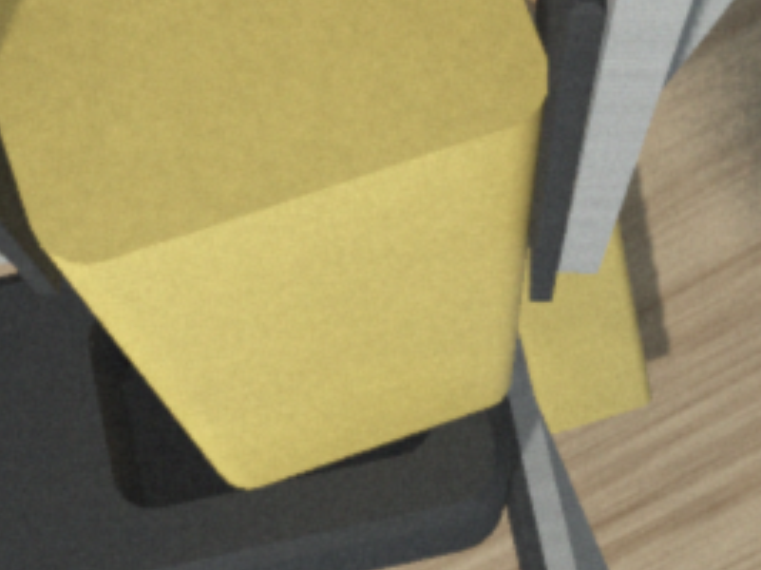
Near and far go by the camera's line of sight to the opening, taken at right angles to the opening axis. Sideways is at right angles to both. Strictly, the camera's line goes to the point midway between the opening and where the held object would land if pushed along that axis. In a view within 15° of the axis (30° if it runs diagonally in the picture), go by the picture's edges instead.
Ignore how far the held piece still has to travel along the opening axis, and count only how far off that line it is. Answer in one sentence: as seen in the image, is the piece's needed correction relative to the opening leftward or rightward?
Its needed correction is leftward.

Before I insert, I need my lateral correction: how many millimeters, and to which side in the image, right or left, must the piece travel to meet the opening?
7.0 mm, left

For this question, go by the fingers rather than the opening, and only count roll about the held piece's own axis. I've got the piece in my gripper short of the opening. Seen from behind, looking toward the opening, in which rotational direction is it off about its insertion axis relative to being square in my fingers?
Counter-clockwise

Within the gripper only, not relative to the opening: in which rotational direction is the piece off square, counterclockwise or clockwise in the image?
Counterclockwise

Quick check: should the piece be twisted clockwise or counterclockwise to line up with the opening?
clockwise

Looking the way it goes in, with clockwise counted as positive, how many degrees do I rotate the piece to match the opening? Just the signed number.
+7

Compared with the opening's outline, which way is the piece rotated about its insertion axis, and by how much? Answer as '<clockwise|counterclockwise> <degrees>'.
counterclockwise 7
